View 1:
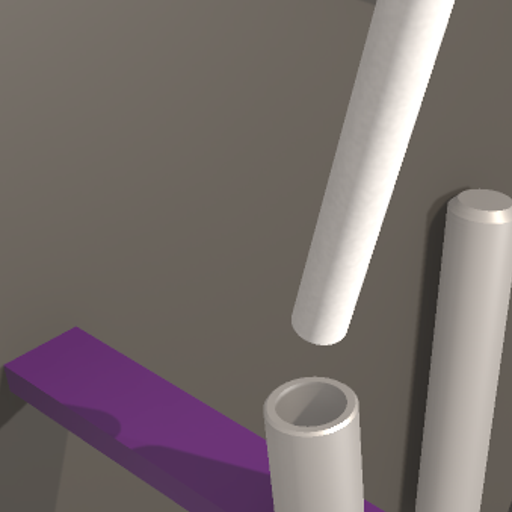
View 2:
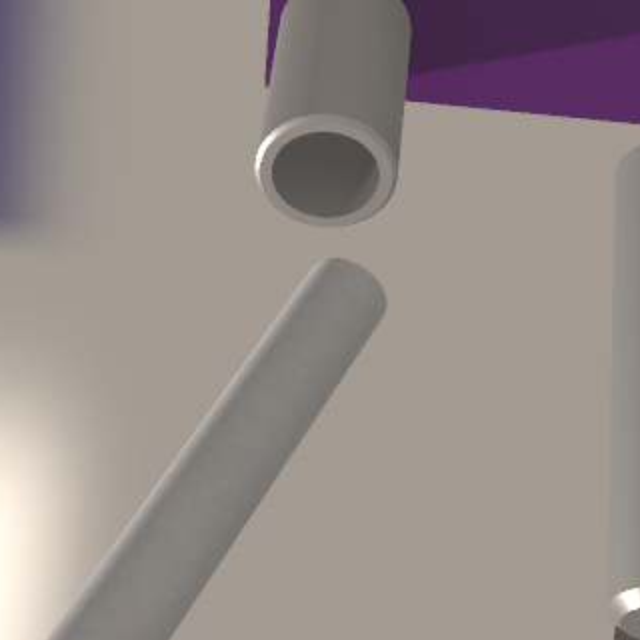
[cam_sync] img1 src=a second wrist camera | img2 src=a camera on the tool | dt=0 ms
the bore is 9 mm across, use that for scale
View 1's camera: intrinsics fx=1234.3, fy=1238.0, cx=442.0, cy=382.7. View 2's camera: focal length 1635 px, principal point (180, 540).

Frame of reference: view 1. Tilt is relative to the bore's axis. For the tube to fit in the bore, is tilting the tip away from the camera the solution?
No
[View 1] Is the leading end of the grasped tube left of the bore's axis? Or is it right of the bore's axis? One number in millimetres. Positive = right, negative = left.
1.8
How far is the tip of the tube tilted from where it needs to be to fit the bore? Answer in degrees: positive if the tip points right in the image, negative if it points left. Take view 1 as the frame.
-14°
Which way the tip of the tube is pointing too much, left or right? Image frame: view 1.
It points too much to the left.
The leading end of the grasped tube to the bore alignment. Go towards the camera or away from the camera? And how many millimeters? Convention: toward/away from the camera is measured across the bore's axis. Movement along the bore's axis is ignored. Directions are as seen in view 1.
Towards, 5.7 mm
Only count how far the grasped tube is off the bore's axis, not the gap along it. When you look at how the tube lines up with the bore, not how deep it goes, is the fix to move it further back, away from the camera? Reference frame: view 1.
No
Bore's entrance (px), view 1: (310, 403)
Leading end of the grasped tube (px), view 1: (319, 323)
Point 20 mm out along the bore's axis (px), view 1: (299, 266)
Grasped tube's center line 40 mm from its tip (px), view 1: (396, 65)
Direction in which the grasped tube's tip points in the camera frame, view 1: [-0.27, 0.61, 0.75]
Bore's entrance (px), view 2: (325, 175)
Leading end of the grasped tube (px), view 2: (347, 293)
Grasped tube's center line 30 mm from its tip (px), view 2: (172, 546)
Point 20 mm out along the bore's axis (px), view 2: (302, 348)
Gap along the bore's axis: 8.1 mm
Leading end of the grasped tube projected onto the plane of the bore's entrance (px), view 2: (354, 227)
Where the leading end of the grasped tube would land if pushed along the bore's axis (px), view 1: (323, 375)
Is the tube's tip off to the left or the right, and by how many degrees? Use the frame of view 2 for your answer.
The right, 20°
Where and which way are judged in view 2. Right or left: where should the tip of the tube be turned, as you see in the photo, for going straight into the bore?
left
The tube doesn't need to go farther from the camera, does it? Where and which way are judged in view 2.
No, it doesn't.
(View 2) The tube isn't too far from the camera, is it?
Yes, it is.
